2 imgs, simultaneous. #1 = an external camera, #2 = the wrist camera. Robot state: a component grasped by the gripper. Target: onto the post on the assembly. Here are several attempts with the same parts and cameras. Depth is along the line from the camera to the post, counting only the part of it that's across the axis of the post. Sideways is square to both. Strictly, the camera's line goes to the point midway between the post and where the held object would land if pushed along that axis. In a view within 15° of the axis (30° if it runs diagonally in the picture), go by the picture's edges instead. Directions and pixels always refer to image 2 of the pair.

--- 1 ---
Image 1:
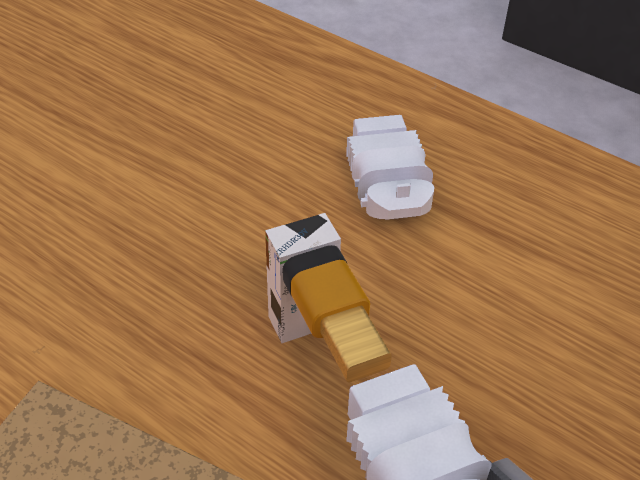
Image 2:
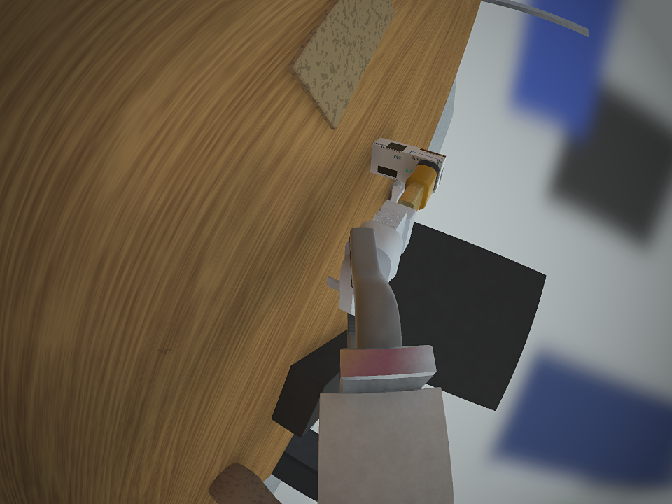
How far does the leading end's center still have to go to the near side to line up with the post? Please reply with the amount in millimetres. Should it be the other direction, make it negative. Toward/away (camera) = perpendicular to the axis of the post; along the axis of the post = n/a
0.0
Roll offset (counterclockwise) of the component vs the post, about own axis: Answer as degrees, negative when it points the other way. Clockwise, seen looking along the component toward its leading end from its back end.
0

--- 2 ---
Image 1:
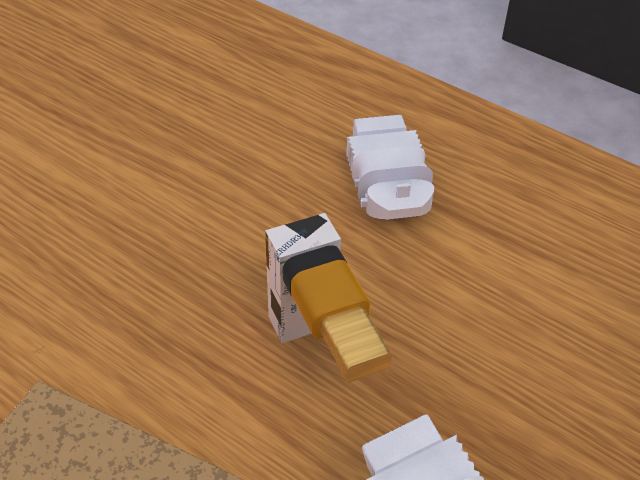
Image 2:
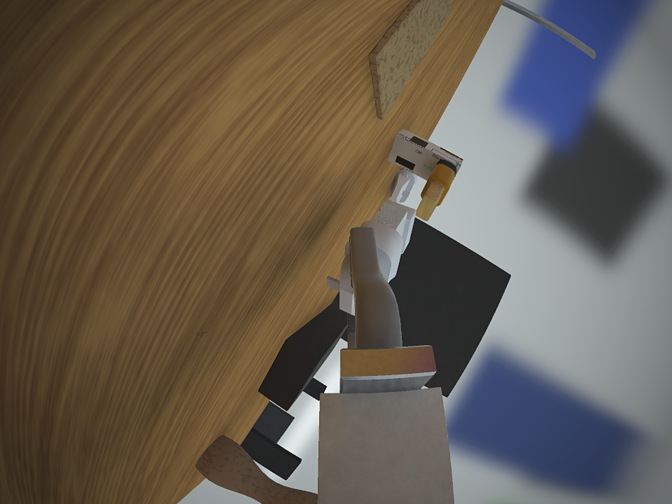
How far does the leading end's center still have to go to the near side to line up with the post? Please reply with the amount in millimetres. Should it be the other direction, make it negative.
-0.1
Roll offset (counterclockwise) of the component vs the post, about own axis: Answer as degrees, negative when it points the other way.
12

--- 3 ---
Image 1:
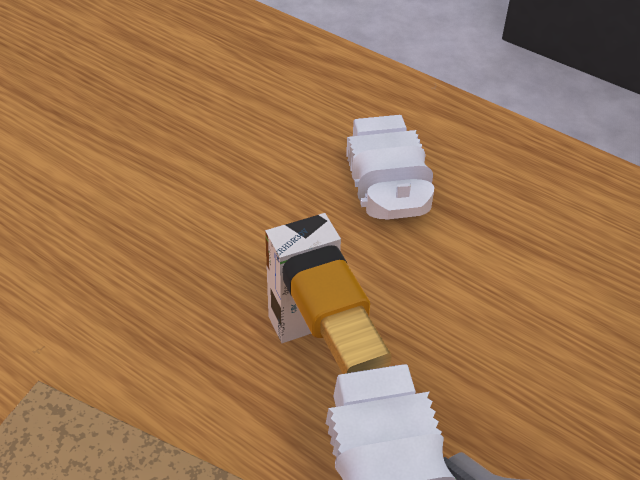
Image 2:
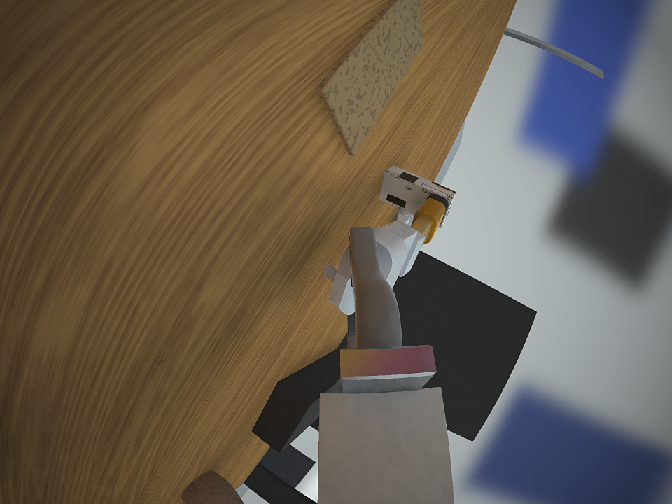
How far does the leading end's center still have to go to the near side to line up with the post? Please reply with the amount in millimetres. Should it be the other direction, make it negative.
-0.8
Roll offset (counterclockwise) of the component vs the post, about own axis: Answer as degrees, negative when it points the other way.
-1

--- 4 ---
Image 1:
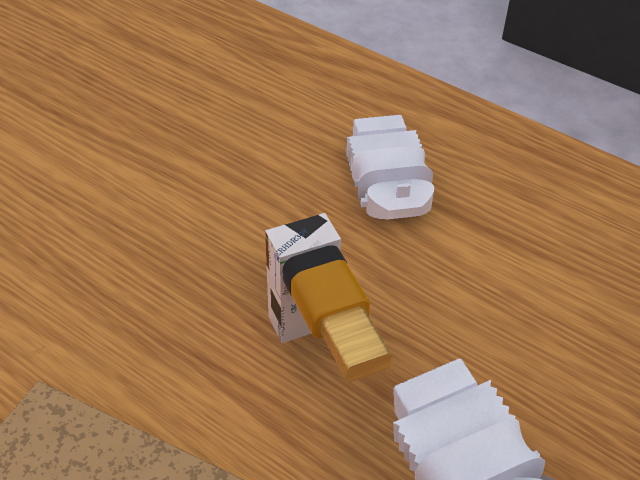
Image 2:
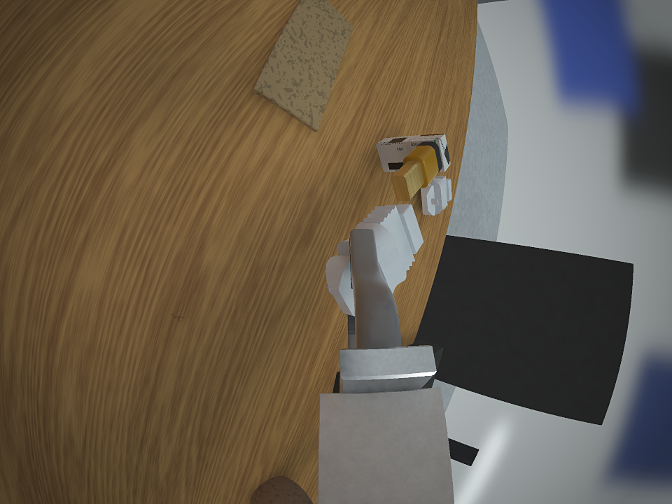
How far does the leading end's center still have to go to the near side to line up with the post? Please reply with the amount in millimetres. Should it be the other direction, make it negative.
1.3
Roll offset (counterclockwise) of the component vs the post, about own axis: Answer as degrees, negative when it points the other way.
7

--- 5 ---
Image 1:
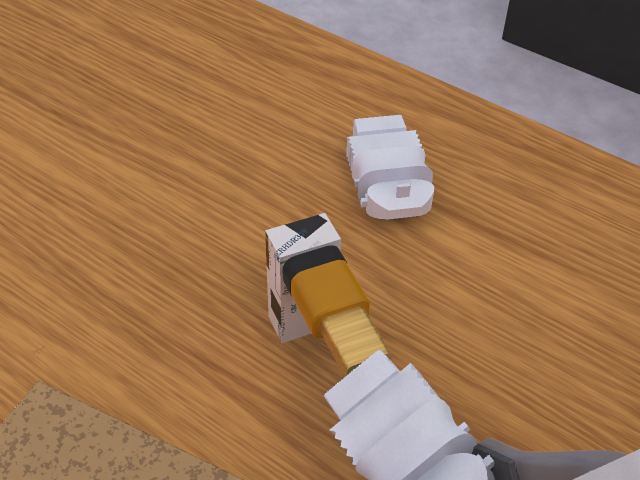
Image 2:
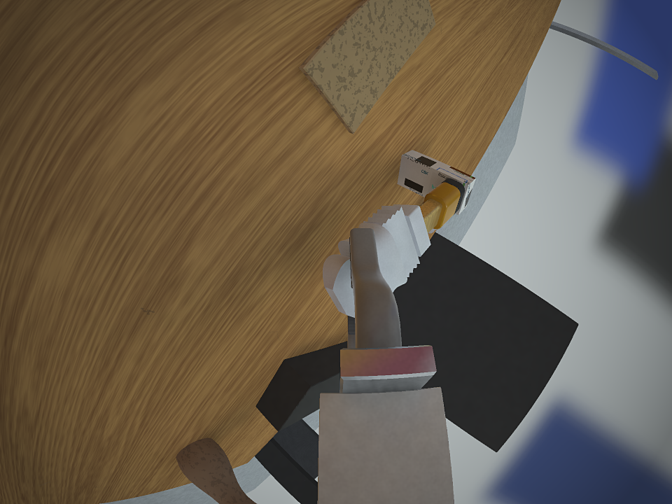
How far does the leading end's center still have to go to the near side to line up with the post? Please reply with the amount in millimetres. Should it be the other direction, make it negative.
-4.2
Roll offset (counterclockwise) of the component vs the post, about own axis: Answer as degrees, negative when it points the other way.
27
